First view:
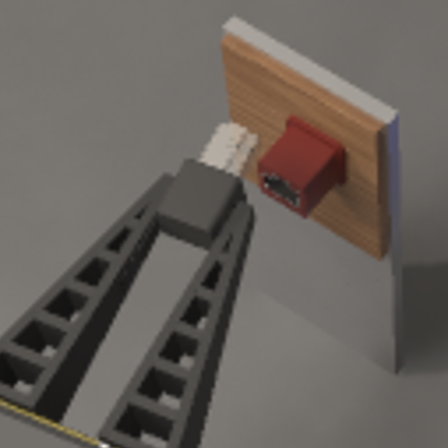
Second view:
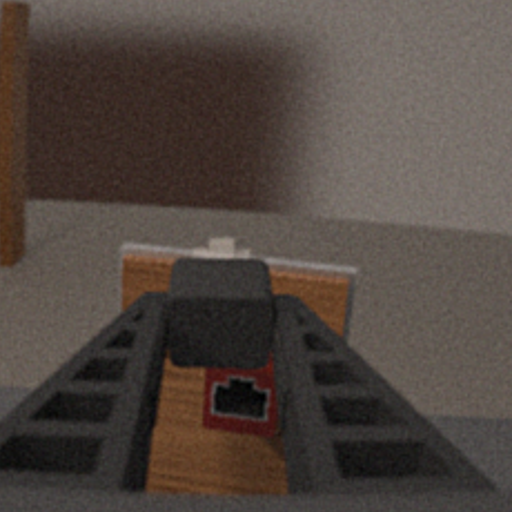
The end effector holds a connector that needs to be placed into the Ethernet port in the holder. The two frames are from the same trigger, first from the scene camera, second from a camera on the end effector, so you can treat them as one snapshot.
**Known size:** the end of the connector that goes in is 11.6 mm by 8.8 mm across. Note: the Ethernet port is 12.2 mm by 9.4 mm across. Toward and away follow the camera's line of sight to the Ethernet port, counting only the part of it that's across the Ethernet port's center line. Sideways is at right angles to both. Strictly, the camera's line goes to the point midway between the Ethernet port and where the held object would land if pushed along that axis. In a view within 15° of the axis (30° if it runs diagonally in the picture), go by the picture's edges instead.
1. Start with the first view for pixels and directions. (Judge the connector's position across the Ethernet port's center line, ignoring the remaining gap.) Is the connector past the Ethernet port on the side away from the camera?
No

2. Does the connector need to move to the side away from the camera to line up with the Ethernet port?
Yes

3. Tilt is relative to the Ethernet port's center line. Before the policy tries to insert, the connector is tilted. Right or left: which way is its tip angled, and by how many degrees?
Left, 12 degrees

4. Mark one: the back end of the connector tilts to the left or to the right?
right
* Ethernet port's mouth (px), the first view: (281, 190)
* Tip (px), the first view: (241, 134)
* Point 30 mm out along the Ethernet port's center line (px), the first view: (218, 262)
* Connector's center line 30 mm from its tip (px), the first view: (192, 222)
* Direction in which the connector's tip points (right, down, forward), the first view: [0.43, -0.81, 0.39]
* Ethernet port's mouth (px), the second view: (240, 402)
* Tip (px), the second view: (220, 263)
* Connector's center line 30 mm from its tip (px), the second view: (219, 324)
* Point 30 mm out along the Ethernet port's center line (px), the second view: (214, 466)
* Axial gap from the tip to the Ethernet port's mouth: 8.6 mm
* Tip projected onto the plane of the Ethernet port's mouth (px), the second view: (228, 253)
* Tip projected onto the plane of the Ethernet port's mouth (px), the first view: (260, 113)

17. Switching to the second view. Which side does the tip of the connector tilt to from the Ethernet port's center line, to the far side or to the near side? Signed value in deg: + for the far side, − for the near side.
0

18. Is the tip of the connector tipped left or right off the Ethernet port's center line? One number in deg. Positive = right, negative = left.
-12

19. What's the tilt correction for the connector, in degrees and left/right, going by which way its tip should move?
12° right
